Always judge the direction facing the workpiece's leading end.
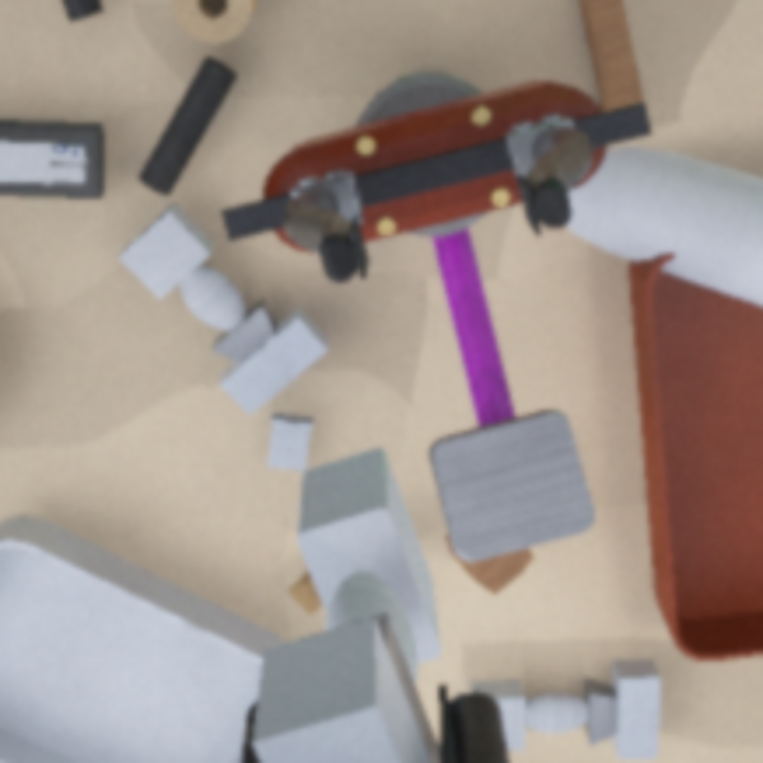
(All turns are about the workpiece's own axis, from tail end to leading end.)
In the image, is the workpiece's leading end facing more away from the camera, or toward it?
away
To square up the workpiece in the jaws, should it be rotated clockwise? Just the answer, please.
no
